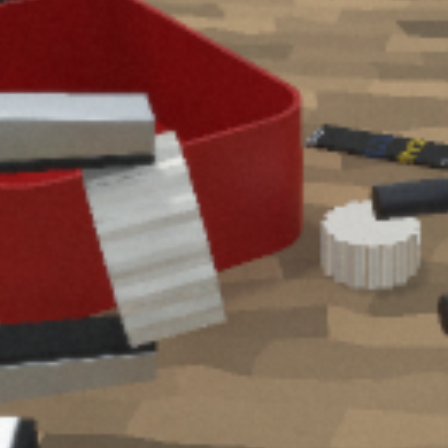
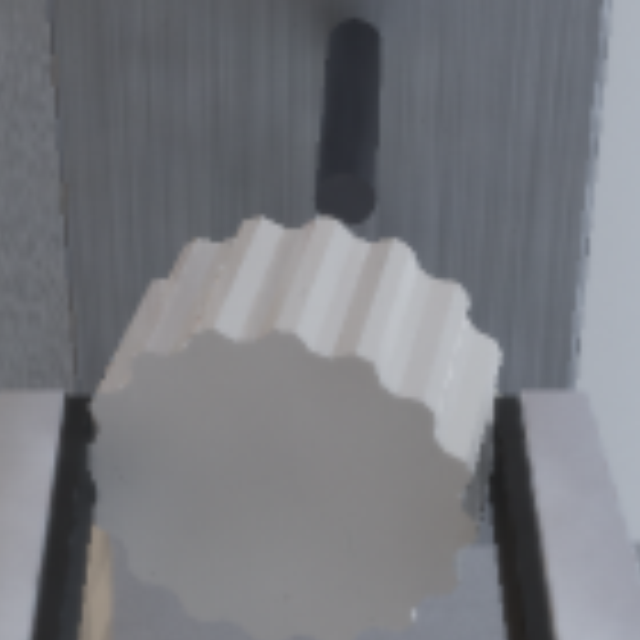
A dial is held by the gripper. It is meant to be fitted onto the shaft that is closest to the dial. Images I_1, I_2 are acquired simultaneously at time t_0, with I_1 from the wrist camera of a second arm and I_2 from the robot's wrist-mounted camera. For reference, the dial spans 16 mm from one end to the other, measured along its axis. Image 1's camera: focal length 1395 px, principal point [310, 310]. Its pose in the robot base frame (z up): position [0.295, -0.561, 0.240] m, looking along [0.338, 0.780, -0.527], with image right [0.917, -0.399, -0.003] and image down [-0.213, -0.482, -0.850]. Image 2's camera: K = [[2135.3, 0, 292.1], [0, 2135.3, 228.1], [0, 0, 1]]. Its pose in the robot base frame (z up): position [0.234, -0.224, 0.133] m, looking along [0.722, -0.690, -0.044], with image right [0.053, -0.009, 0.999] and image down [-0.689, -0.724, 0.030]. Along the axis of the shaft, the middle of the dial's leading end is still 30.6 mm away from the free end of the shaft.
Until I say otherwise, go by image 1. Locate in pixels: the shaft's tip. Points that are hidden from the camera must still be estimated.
[376, 203]
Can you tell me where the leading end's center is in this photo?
[199, 226]
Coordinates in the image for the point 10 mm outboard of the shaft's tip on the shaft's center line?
[319, 209]
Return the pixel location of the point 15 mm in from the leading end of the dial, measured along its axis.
[113, 250]
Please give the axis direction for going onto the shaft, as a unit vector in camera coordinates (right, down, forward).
[0.97, -0.13, 0.20]
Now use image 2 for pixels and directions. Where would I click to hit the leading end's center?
[317, 376]
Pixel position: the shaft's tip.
[345, 200]
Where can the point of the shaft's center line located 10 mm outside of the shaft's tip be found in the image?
[341, 256]
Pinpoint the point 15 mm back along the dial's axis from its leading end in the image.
[278, 485]
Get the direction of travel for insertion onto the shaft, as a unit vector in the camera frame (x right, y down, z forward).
[0.05, -0.55, 0.83]
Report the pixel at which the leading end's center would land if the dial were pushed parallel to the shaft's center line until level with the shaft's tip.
[331, 187]
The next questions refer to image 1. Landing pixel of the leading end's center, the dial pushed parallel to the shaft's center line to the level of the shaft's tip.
[373, 206]
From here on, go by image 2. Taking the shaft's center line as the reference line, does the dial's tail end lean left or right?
left
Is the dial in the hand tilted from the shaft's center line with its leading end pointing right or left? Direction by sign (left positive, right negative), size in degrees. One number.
-10
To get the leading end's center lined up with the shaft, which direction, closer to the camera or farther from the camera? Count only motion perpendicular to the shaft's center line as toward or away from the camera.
farther
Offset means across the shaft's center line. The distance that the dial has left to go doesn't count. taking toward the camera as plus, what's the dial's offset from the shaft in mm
+1.4 mm
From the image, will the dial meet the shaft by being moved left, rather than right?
No
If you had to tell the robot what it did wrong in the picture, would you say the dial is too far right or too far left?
I'd say it's too far left.
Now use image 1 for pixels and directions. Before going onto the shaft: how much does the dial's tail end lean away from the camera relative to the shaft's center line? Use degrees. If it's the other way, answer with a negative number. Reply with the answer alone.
5
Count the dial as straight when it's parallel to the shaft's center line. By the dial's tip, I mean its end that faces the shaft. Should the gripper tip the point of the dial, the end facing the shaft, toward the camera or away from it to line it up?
Away from it
